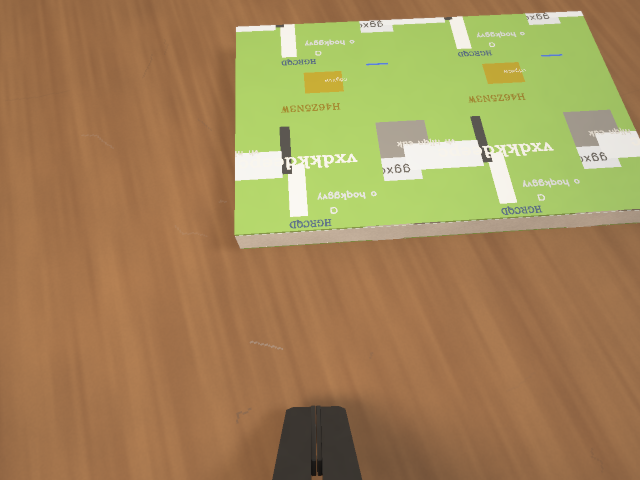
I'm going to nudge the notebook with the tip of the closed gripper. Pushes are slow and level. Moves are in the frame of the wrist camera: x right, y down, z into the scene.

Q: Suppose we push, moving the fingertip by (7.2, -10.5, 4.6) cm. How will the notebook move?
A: It slides, and turns counterclockwise by about 20° (seen from above).

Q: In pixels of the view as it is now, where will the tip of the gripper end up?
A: (490, 114)
